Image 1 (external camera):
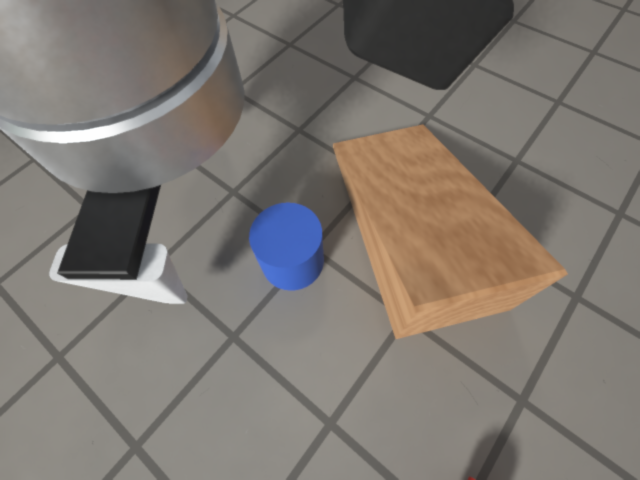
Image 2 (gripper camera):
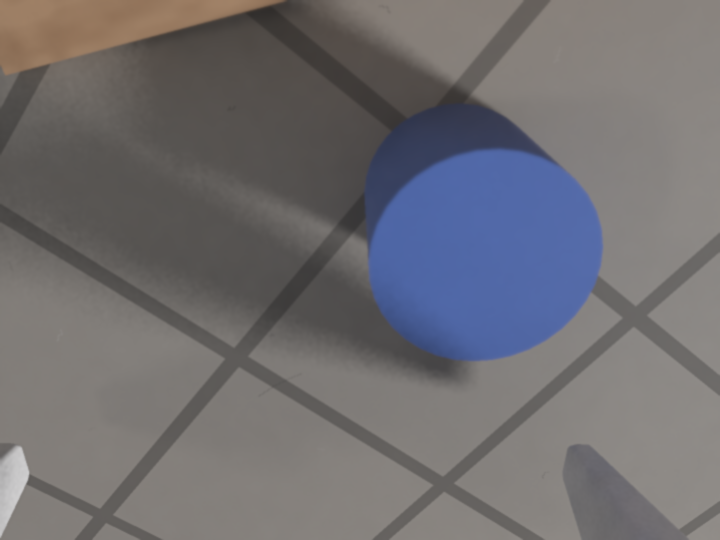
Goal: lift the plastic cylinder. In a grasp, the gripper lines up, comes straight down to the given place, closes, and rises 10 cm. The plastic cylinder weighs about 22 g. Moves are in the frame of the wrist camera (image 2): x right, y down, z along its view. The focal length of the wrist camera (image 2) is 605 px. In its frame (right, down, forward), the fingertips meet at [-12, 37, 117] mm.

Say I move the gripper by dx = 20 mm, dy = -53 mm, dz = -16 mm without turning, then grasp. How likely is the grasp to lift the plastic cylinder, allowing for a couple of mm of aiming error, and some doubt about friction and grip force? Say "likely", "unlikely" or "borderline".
likely

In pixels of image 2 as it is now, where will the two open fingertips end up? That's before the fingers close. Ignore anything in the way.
[89, 168] and [715, 173]
